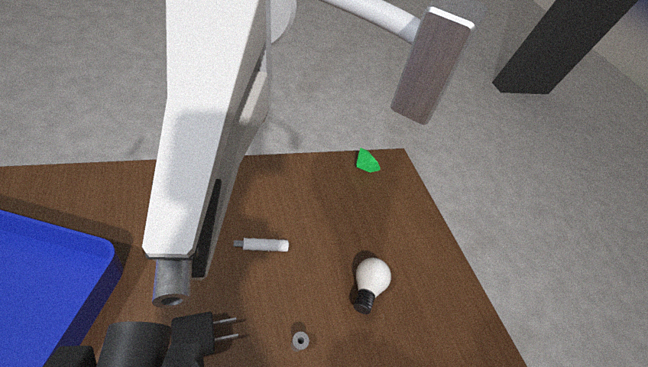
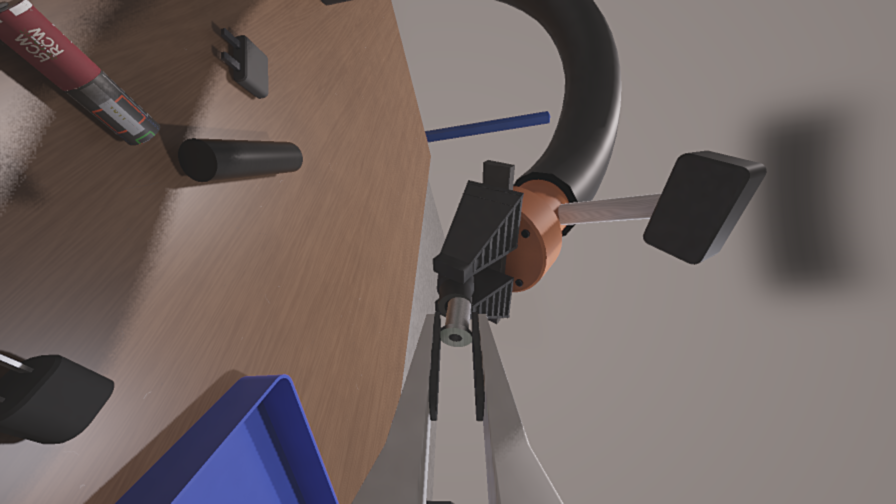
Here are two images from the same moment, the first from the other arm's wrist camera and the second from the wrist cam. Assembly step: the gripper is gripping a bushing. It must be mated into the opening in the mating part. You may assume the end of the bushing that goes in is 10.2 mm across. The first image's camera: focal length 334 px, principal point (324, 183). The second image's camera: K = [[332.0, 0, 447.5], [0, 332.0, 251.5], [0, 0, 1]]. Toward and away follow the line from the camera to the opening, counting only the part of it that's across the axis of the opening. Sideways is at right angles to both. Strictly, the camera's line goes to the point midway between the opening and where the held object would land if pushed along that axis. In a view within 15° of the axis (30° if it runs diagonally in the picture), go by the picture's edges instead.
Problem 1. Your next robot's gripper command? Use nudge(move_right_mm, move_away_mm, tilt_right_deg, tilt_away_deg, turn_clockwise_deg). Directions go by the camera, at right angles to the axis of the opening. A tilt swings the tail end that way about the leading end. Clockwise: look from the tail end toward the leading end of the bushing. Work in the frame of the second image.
nudge(-2.0, 7.2, 7, -9, 0)

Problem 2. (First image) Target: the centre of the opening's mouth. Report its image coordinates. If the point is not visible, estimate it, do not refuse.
(141, 327)

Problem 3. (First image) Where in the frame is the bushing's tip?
(171, 301)

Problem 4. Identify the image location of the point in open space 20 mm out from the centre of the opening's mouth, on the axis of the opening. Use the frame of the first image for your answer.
(158, 259)

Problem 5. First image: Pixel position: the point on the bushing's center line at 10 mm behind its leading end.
(173, 269)

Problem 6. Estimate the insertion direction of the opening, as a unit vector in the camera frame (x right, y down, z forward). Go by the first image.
[0.04, 0.83, -0.56]

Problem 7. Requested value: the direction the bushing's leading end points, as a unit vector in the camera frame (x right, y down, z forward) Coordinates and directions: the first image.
[0.21, 0.75, -0.62]

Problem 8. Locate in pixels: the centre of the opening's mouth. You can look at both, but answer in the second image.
(455, 306)

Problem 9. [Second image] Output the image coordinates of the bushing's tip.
(459, 304)

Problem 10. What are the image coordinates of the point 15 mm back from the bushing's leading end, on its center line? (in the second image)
(455, 333)

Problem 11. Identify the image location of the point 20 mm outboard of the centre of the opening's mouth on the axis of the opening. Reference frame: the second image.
(455, 338)

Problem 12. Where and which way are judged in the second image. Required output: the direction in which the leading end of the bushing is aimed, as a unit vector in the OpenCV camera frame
[0.13, -0.67, 0.73]

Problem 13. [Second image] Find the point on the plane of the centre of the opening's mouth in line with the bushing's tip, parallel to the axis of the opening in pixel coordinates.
(459, 295)

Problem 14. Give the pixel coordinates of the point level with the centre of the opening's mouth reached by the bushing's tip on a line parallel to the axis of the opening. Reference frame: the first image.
(166, 325)

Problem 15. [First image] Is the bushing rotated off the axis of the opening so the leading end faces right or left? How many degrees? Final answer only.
right, 7 degrees

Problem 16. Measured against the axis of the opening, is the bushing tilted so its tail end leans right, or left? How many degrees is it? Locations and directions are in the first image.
left, 7 degrees
